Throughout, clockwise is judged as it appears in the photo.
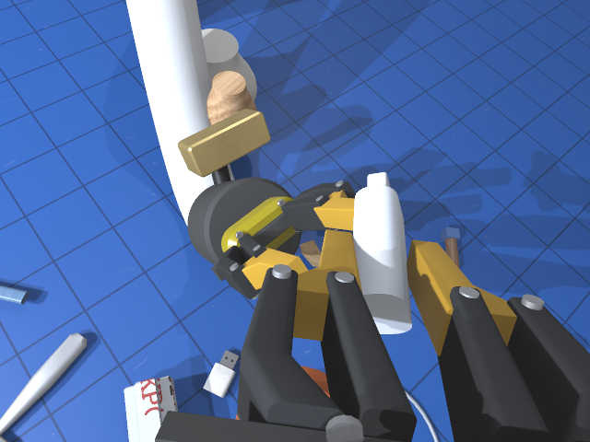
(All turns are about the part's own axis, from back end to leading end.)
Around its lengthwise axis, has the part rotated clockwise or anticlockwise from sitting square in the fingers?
Anticlockwise

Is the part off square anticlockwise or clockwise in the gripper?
Anticlockwise

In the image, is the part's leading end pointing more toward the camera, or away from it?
Away
